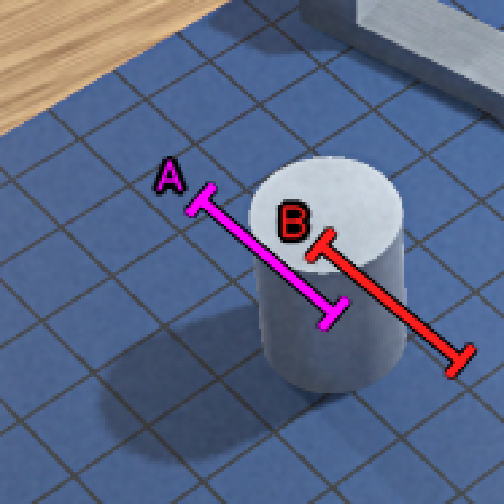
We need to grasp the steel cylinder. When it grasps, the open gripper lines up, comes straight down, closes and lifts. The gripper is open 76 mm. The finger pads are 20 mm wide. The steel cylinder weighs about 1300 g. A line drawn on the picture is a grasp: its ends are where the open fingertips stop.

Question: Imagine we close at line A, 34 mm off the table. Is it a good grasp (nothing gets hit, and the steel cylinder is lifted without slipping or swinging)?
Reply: No.
